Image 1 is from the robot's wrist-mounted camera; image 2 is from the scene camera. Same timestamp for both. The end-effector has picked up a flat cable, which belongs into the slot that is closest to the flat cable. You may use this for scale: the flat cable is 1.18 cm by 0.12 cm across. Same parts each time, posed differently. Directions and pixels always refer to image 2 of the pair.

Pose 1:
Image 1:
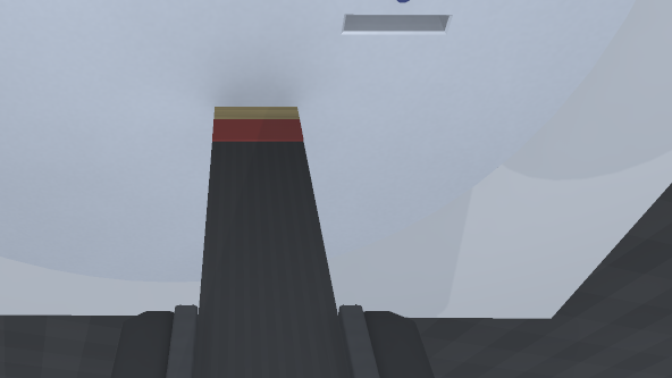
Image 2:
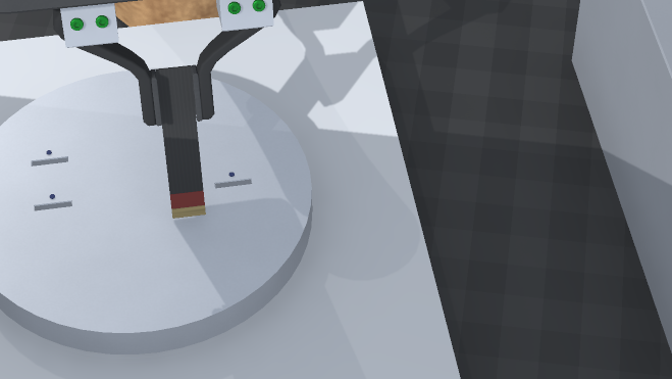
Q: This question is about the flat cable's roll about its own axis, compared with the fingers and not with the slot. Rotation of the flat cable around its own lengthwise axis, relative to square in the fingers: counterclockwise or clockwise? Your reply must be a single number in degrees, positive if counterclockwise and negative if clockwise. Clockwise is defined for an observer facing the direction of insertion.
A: 0.0
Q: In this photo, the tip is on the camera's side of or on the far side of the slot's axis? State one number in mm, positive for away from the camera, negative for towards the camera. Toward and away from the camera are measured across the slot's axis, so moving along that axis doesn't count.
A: -14
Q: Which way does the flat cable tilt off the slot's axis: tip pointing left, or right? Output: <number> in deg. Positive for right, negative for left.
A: +0.3
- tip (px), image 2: (189, 215)
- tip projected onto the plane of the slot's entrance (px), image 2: (189, 217)

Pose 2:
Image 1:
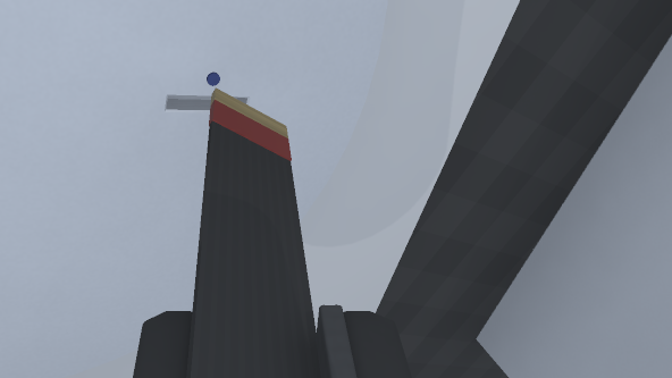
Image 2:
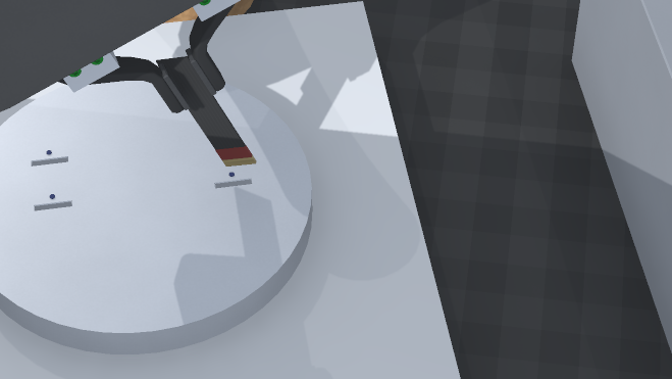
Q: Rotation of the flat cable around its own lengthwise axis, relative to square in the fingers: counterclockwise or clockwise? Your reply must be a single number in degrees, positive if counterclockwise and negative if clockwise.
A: -30.1
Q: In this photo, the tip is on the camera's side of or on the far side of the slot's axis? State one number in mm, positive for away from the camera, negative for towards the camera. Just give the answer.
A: +3
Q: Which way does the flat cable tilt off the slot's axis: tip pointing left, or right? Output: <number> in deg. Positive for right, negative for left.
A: +20.3
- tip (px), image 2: (241, 163)
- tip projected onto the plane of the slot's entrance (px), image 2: (242, 176)

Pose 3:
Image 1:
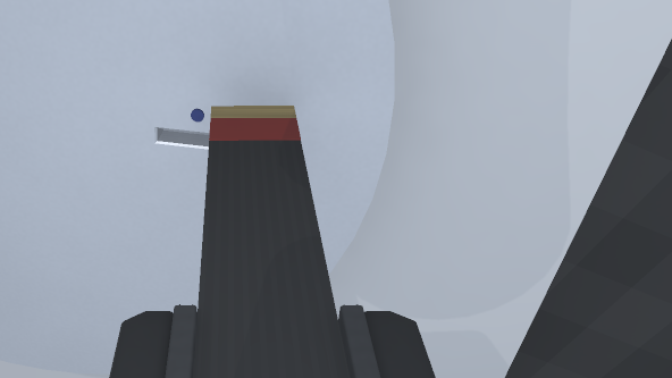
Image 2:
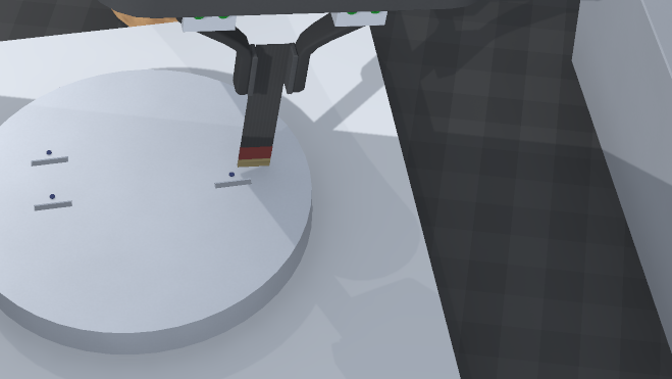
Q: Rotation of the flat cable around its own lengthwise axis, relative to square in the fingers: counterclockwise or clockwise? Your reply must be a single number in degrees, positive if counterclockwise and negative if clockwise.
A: 0.0
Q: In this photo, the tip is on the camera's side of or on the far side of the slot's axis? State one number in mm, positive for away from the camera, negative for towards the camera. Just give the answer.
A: +7
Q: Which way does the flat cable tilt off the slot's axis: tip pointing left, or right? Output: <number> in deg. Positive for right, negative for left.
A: -9.0
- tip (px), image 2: (253, 165)
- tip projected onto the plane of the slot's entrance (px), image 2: (253, 167)

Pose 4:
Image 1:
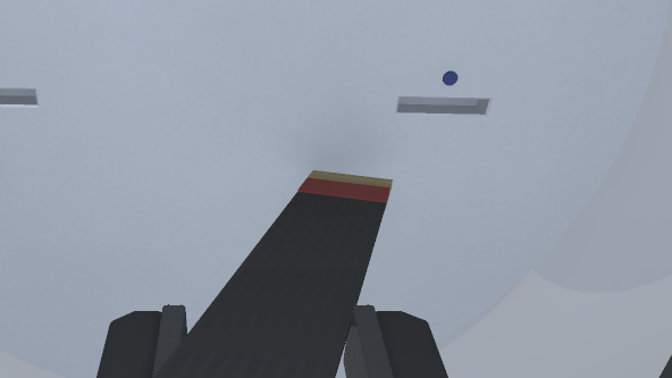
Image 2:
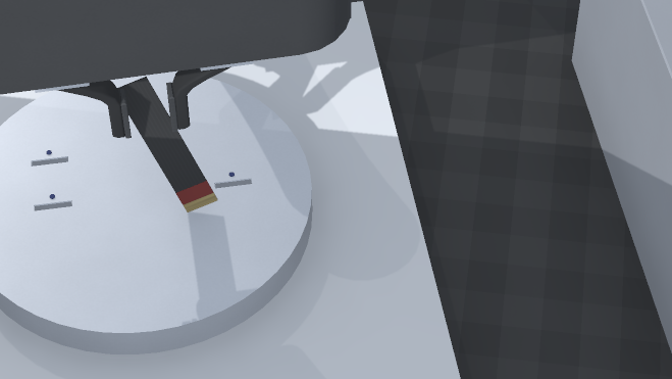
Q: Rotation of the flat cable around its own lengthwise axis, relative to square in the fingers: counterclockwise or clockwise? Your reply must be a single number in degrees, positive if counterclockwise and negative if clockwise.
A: -1.6
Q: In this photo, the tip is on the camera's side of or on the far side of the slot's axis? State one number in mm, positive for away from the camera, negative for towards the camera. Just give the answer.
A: -11
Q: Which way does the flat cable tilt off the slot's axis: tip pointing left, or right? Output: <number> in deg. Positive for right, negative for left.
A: +19.6
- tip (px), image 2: (202, 205)
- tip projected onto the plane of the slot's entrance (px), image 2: (202, 209)
